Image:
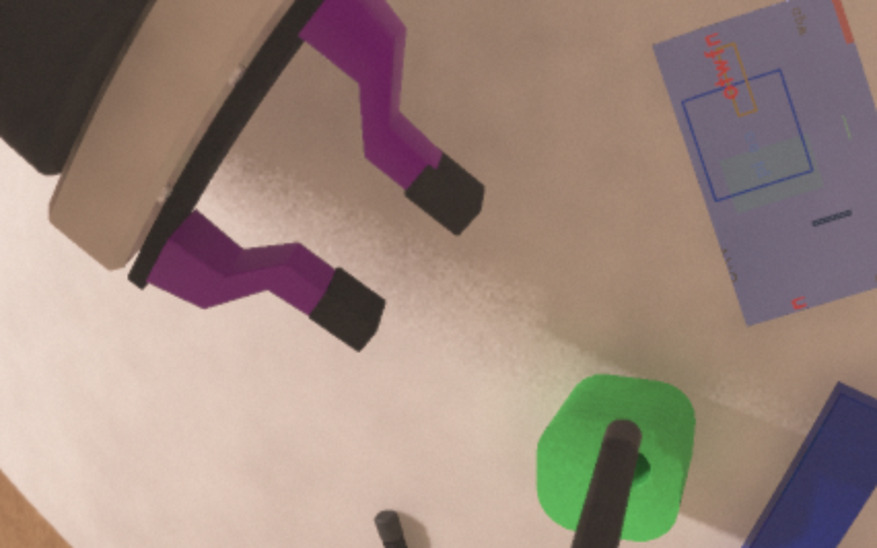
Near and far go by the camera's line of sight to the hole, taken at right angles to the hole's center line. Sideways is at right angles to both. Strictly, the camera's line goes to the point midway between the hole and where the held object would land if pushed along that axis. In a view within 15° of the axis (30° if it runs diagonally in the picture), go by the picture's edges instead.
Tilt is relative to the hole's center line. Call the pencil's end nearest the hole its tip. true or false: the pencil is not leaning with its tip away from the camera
true
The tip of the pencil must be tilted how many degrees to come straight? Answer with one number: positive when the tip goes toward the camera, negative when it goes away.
-3°
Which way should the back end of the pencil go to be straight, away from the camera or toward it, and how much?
Toward the camera, 3 degrees.
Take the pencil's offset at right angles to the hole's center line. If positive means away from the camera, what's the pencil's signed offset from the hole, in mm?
-12.9 mm
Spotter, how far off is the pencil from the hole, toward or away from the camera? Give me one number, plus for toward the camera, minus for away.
+12.9 mm
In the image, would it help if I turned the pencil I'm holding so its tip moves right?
Yes
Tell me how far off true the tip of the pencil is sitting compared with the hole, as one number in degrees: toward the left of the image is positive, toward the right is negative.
5°
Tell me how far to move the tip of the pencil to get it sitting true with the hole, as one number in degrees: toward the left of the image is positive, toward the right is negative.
-5°
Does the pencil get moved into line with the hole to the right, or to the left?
right
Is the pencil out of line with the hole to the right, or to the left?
left
